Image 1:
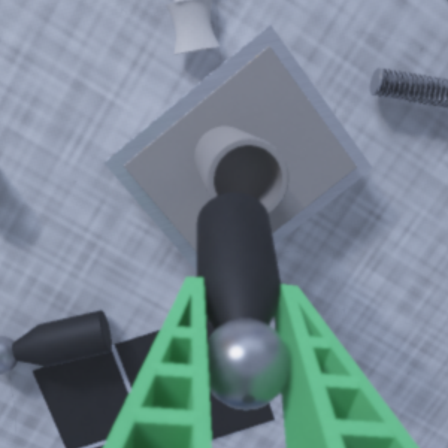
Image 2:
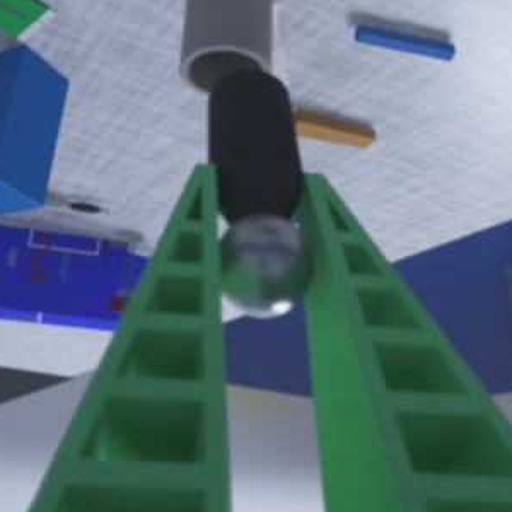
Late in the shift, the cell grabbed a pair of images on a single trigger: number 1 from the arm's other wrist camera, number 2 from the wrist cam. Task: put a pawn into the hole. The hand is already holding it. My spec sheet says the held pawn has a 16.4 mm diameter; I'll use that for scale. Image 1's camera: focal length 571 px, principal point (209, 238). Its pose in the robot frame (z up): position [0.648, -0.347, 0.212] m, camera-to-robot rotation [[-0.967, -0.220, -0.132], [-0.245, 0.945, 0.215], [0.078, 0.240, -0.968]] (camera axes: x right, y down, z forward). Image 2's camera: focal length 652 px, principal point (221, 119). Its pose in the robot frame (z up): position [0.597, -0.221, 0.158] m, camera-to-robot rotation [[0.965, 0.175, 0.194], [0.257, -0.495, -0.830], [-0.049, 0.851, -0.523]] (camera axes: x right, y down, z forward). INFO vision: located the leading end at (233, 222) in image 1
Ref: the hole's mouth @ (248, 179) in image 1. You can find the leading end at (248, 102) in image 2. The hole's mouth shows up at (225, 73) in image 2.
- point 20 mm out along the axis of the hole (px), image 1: (261, 193)
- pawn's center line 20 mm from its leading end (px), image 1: (238, 280)
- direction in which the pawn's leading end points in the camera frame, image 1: [-0.02, -0.59, 0.81]
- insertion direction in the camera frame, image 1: [-0.08, -0.24, 0.97]
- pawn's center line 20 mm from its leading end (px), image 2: (254, 169)
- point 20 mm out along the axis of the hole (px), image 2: (221, 154)
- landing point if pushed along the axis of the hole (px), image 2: (250, 53)
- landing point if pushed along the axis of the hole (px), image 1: (227, 211)
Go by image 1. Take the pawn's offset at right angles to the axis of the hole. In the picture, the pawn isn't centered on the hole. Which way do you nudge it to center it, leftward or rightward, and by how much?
Rightward, 5 mm
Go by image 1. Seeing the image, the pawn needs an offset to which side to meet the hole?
The right
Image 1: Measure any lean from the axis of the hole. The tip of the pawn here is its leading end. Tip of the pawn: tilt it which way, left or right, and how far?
3.2° to the left
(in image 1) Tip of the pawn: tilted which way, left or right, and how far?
3.2° to the right
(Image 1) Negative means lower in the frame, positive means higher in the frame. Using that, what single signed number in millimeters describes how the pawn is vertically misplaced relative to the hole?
-8 mm
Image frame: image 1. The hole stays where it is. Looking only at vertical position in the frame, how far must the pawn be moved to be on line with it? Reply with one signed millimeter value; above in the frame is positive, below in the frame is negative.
+8 mm
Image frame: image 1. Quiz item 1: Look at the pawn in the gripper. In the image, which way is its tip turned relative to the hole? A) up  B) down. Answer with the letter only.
A
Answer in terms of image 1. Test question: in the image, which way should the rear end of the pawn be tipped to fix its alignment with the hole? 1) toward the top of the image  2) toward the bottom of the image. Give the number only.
1
